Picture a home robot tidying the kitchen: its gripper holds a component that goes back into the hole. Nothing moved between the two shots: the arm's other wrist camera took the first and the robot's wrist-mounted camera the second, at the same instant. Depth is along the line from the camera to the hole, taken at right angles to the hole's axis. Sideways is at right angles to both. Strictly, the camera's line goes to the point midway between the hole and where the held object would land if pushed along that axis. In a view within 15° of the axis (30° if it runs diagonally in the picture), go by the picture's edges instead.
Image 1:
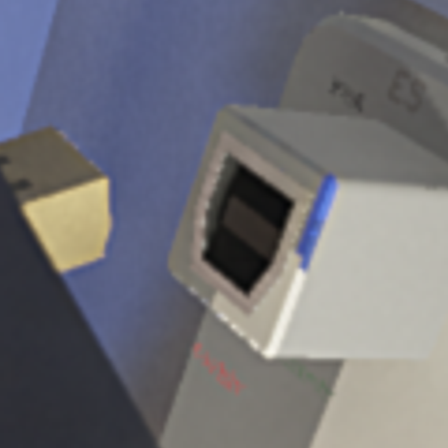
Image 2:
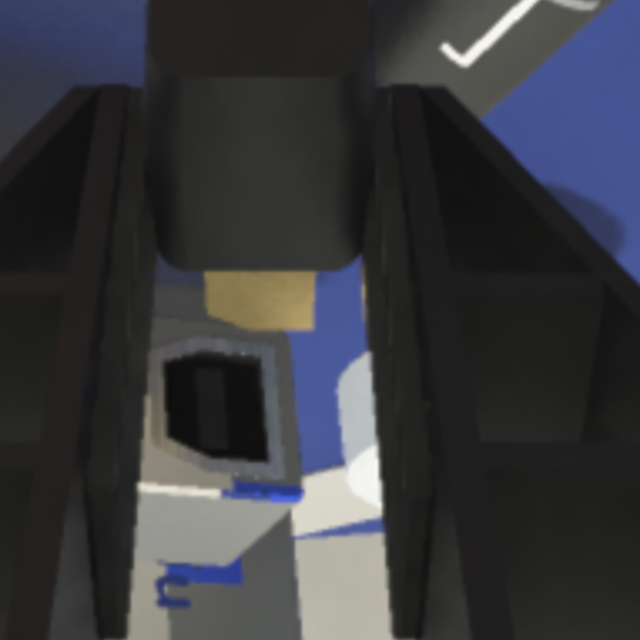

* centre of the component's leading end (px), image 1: (83, 194)
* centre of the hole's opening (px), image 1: (242, 227)
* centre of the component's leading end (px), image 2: (259, 280)
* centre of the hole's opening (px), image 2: (215, 404)
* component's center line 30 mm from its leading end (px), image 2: (259, 25)
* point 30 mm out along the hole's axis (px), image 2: (396, 202)
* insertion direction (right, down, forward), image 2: [-0.38, 0.48, 0.79]
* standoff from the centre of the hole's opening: 10.3 mm
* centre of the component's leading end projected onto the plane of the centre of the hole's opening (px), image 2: (207, 343)
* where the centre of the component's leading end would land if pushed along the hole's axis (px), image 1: (203, 202)

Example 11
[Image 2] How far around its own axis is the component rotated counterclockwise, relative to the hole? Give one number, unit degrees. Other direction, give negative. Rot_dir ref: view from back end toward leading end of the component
-4

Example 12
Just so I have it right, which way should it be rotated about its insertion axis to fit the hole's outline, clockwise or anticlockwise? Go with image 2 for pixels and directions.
Anticlockwise

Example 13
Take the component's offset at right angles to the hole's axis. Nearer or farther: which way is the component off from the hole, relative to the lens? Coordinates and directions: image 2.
Farther

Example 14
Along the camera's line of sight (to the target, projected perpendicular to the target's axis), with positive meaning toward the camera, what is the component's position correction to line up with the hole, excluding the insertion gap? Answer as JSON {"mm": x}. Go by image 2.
{"mm": 3.6}

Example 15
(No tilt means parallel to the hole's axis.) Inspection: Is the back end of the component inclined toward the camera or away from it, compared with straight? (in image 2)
The back end is inclined 15° toward the camera.

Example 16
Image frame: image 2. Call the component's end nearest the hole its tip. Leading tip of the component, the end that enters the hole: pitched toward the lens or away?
Away

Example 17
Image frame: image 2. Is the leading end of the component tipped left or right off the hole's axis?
right

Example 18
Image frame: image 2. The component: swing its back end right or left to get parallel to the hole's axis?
right

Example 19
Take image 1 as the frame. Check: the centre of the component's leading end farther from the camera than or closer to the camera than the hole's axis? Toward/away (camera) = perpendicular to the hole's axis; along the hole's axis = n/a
farther

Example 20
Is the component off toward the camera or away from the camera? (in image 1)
away from the camera

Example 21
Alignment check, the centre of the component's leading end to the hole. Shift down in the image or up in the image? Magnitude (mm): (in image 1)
down, 1.6 mm

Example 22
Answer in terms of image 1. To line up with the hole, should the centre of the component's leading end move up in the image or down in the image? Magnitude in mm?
down, 1.6 mm
